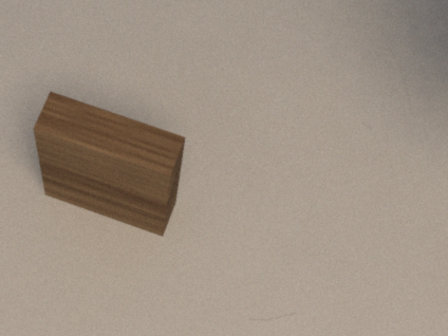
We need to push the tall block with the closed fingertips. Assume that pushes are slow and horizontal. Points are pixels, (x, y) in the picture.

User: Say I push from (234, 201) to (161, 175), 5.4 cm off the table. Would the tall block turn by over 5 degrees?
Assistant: No.
